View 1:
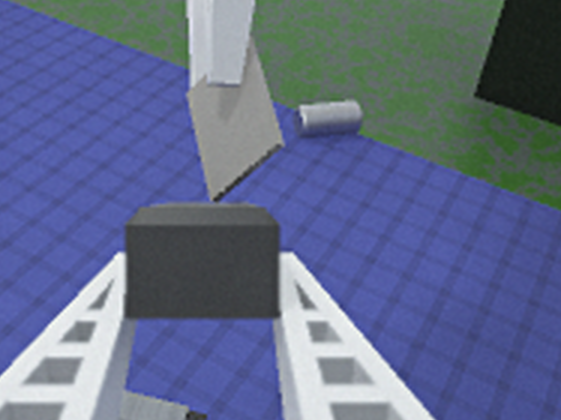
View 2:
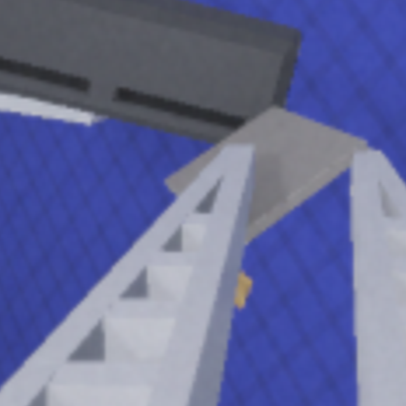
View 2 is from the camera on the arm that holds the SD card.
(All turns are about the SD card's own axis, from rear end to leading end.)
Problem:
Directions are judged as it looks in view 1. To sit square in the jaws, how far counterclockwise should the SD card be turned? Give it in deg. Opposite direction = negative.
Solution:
29

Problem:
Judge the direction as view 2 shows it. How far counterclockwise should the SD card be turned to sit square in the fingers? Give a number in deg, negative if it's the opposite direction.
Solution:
-29

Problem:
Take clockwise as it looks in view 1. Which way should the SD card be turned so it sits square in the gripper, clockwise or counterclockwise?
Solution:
Counterclockwise

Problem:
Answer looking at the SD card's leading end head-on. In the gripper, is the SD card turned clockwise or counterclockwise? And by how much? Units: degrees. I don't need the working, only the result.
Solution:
29 deg clockwise
